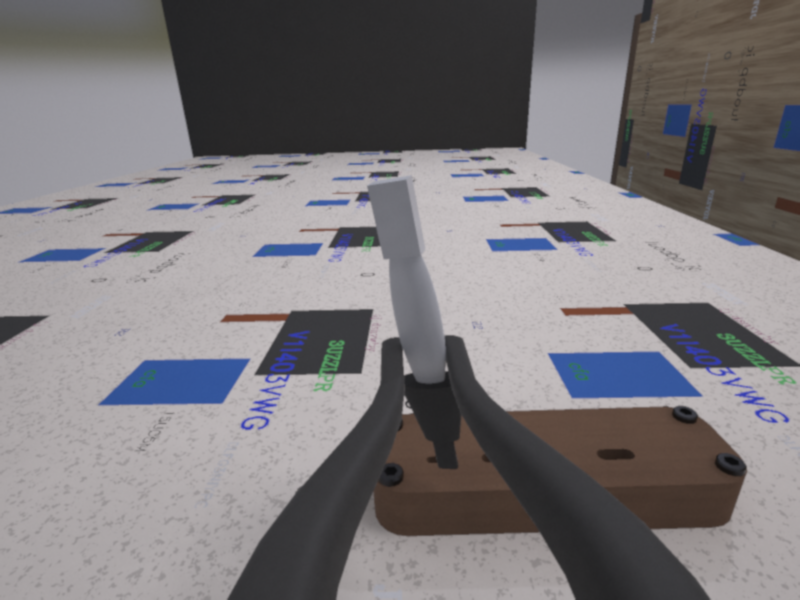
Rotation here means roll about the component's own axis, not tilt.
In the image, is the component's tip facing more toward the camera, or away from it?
Away
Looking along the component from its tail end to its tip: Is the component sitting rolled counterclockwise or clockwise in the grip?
Clockwise
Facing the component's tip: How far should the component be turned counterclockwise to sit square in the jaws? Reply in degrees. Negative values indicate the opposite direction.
-17.5
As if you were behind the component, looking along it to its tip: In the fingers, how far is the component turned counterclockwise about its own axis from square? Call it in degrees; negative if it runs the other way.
-17.5
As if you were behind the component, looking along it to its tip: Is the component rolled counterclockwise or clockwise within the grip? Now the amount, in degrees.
17.5° clockwise
